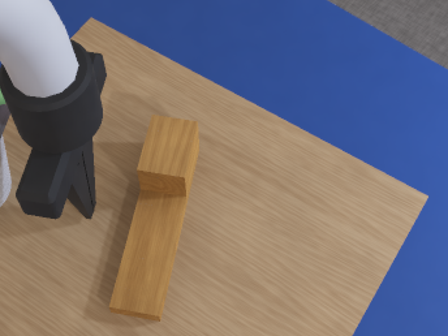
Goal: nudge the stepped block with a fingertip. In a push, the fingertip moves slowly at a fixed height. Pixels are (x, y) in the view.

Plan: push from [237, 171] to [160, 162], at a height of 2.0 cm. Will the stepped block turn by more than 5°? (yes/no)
yes
